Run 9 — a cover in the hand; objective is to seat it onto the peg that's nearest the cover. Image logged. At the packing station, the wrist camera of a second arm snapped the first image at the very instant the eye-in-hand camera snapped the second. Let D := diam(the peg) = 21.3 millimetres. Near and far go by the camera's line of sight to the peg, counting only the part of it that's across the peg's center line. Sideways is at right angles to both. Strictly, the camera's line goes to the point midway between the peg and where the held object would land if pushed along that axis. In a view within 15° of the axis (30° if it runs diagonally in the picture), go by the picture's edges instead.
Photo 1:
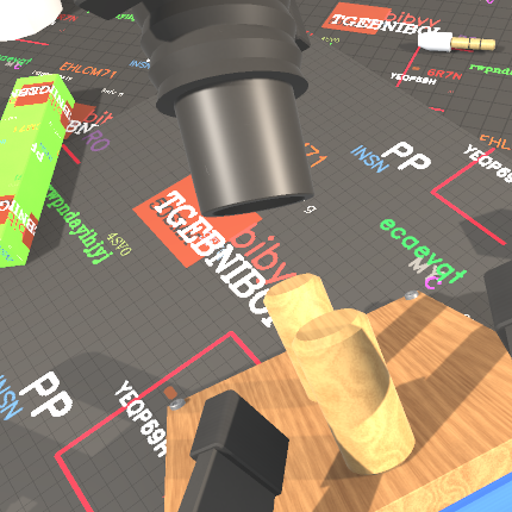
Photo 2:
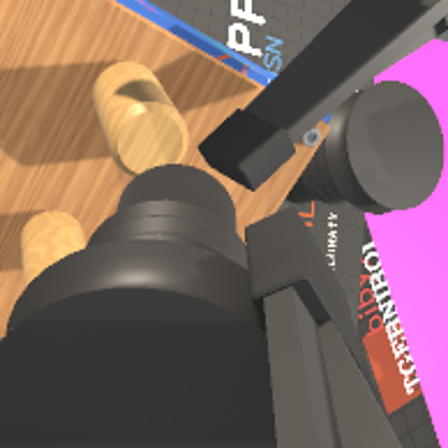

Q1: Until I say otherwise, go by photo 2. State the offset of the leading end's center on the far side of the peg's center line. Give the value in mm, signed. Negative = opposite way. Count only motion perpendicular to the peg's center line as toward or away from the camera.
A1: 5.7
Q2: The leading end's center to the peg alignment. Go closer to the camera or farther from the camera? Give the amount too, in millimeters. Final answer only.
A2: 5.7 mm closer
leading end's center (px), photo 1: (259, 206)
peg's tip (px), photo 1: (326, 324)
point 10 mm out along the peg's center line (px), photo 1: (311, 289)
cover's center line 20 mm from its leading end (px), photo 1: (239, 119)
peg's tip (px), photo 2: (150, 144)
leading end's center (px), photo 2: (176, 218)
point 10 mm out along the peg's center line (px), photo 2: (157, 157)
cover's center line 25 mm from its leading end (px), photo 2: (167, 278)
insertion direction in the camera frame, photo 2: [-0.20, -0.55, 0.81]
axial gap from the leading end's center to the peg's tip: 32.9 mm
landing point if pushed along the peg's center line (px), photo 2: (151, 165)
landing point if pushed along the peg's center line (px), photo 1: (311, 324)
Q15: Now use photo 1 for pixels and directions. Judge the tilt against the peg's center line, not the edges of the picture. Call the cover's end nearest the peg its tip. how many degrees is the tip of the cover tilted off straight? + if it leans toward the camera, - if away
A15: +12°
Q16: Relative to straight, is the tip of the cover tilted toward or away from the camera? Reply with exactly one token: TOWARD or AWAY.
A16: TOWARD
